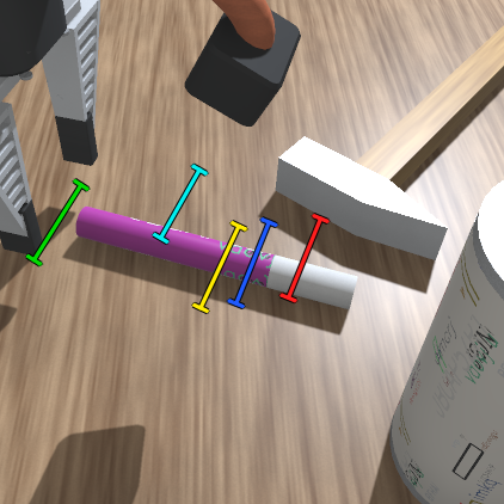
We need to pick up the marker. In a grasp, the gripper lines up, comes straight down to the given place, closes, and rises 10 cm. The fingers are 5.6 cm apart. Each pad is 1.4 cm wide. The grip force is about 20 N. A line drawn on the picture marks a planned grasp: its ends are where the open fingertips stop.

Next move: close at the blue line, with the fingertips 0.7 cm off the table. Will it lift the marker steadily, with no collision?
Yes
